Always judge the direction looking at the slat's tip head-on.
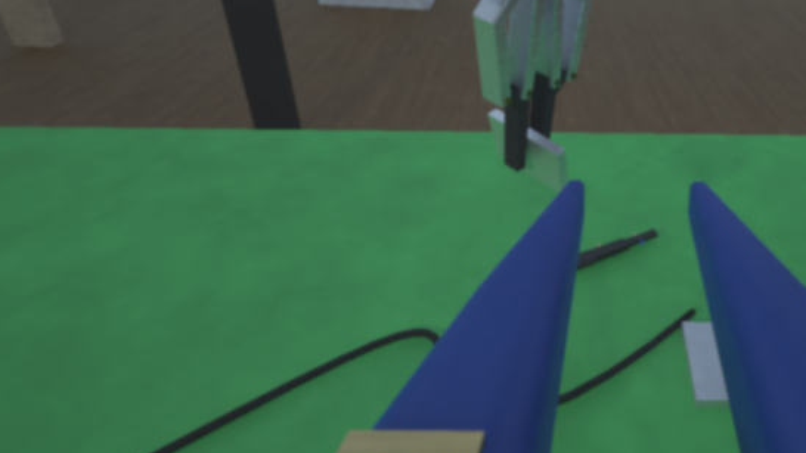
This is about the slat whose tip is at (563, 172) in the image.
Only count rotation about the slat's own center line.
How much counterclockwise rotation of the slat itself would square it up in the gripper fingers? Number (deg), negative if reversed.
-14.6
